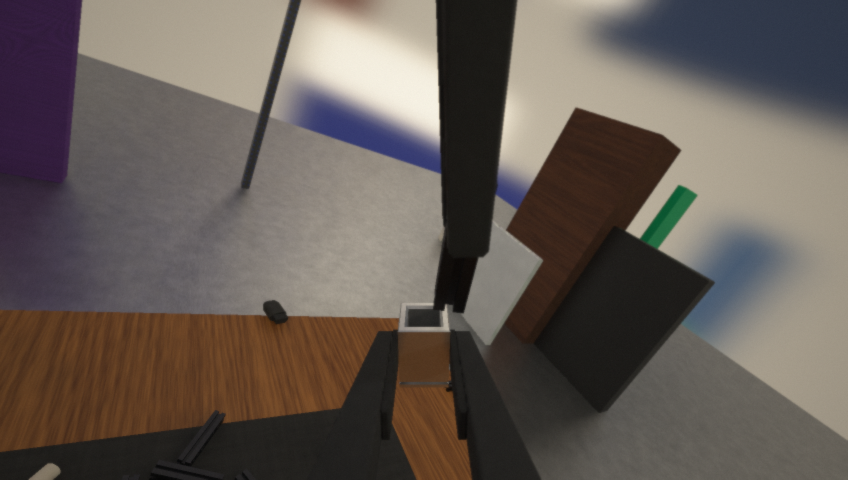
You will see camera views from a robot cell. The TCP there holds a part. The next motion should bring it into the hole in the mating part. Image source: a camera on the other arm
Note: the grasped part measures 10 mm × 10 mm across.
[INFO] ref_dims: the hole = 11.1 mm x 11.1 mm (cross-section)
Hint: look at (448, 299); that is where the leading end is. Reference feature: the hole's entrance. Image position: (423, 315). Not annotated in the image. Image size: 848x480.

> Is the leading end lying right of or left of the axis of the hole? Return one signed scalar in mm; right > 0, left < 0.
+8.3
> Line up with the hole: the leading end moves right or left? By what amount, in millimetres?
left, 8.3 mm
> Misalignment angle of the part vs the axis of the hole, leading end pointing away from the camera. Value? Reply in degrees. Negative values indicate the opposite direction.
+19
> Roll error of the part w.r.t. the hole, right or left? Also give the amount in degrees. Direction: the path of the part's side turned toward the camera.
left, 5 deg
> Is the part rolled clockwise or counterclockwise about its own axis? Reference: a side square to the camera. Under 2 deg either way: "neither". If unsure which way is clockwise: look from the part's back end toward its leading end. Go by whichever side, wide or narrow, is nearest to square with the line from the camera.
counterclockwise
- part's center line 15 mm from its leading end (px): (455, 268)
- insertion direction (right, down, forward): [0.00, 0.92, 0.38]
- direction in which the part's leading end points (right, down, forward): [-0.09, 0.74, 0.67]
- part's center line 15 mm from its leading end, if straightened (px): (450, 258)
